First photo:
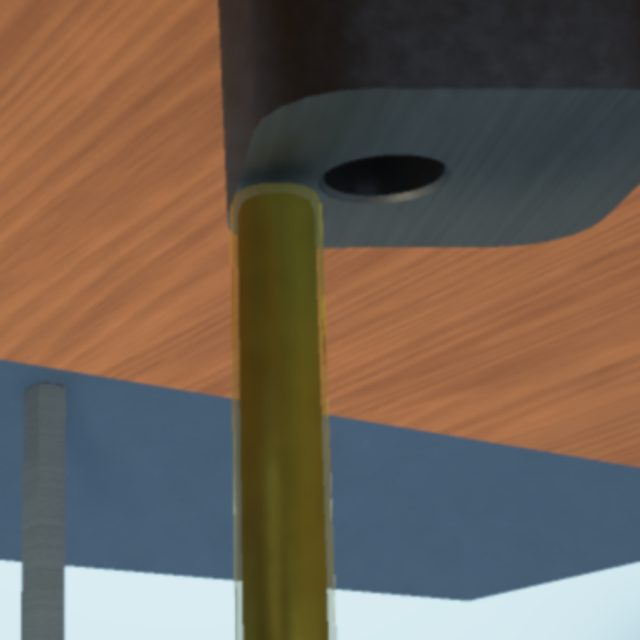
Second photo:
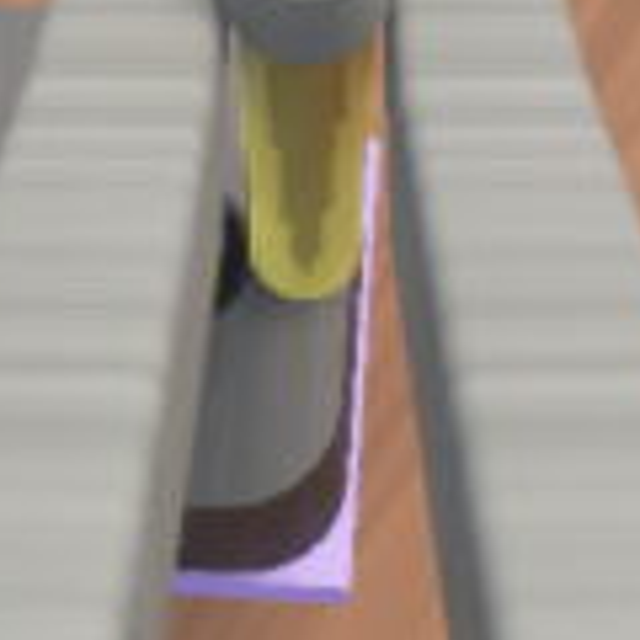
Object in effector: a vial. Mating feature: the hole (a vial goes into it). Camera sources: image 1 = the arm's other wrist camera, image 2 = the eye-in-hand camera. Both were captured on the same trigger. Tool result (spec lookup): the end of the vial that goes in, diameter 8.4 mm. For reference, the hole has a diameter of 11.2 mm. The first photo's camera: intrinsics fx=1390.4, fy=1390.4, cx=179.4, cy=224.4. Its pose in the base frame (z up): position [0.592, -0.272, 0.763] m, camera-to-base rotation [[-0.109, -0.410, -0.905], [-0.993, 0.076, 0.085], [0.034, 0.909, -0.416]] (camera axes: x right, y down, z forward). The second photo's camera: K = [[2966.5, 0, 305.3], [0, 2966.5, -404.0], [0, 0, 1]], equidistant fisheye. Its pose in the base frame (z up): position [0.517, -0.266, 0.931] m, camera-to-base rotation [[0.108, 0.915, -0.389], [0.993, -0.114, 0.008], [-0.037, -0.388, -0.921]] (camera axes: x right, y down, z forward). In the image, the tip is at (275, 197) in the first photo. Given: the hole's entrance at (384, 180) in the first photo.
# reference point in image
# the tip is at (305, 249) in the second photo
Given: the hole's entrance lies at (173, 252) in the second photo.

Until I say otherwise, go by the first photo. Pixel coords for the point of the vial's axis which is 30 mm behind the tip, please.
(283, 526)
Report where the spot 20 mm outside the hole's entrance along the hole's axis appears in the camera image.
(402, 391)
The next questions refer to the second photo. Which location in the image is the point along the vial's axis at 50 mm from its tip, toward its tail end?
(305, 36)
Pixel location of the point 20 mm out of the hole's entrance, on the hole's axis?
(153, 179)
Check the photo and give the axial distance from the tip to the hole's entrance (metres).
0.001 m
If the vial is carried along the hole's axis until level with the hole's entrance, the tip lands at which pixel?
(306, 254)
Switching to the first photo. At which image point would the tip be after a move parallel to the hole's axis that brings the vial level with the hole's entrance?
(275, 182)
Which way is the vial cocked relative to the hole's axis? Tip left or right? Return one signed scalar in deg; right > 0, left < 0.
2
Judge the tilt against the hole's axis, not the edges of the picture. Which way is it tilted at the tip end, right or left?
right
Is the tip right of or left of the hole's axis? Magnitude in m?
Left, 0.010 m
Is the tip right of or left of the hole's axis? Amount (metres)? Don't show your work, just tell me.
Left, 0.010 m
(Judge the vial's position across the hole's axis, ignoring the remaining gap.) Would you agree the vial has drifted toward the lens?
Yes
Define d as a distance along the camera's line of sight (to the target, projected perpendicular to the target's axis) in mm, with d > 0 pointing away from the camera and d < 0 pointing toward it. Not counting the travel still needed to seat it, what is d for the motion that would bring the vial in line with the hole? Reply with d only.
1
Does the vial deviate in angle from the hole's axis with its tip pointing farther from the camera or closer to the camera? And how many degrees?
0°
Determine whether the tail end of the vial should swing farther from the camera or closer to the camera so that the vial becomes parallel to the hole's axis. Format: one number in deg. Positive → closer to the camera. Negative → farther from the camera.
0
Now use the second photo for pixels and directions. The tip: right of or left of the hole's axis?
Right
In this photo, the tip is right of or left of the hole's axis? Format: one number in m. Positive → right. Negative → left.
0.010
